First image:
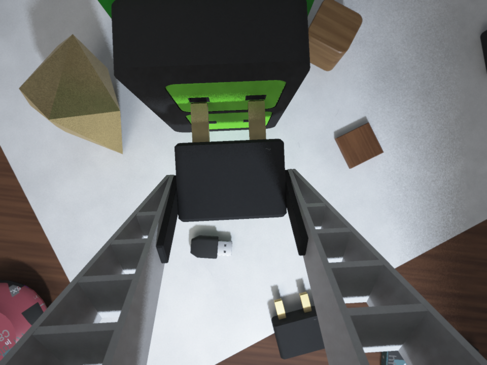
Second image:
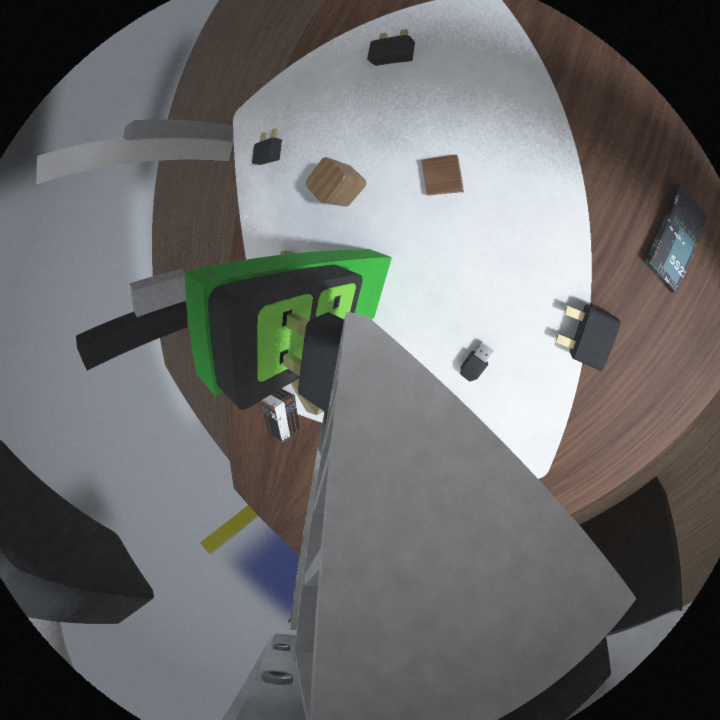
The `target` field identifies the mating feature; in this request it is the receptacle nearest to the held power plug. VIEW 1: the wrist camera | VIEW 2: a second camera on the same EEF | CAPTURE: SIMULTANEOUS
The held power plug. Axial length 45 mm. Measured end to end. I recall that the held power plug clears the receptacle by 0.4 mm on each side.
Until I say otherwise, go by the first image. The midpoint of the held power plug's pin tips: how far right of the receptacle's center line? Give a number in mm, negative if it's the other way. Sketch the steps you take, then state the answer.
Tip at (227, 102), receptacle at (227, 98)
Gap along the axis ≈ 1.4 mm
Pushed straight in, it lands at (227, 98)
Its miss has a component of 0.0 px right
Scale that way ≈ 2.58 px/mm
Offset = 0.0 / 2.58 = 0.0 mm
So: 0.0
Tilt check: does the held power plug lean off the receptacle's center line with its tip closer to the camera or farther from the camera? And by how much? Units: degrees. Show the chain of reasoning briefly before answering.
If it were straight, the held power plug would be seen about 73° from end-on
It's seen about 76° from end-on
Its back end leans 76 - 73 = 3° farther from the camera, so its tip points closer to the camera
So: Closer, 3 degrees
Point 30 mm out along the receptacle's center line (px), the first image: (231, 175)
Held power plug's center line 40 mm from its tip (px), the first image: (232, 204)
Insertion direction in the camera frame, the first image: [-0.05, -1.00, 0.02]
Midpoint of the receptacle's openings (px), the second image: (285, 338)
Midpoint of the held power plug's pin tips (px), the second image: (287, 339)
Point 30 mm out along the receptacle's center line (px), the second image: (332, 369)
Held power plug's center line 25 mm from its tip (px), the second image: (327, 364)
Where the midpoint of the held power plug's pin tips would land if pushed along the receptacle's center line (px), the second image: (285, 338)
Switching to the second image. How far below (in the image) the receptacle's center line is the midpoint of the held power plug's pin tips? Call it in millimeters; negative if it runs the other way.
0.0
